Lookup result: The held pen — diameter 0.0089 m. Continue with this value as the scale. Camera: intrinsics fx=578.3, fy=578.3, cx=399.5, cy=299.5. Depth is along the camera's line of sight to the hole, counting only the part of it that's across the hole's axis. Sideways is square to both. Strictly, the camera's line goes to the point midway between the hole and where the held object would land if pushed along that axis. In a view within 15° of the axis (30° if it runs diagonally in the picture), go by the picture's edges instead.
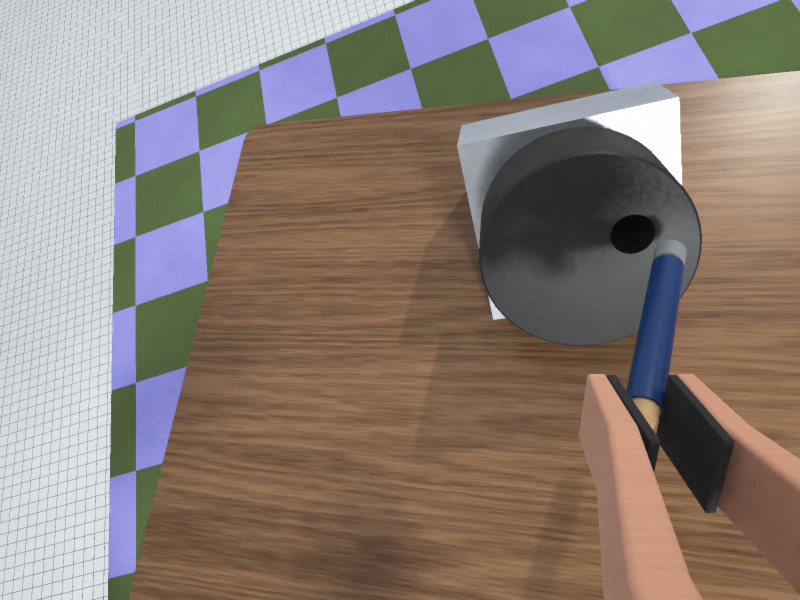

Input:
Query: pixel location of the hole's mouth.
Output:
(632, 234)
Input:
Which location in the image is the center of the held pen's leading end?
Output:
(670, 249)
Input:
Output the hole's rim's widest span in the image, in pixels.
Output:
46
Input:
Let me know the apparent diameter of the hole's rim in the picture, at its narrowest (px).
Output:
38
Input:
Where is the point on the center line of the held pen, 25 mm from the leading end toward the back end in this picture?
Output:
(661, 301)
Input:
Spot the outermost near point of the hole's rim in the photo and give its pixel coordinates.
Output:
(622, 217)
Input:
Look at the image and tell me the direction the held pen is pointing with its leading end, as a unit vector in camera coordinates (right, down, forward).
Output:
[0.41, -0.64, 0.65]
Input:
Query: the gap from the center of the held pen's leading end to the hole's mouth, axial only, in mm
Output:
13
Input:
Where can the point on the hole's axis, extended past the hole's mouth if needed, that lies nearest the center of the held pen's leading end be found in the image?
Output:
(640, 250)
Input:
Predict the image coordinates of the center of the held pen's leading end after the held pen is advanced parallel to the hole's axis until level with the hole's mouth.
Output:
(660, 233)
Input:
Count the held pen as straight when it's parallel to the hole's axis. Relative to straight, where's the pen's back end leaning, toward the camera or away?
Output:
It's leaning away from the camera.
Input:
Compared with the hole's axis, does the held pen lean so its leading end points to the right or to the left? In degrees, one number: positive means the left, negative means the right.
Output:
-21
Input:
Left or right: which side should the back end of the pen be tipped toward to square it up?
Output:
Right
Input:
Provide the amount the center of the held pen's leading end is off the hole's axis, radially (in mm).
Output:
9
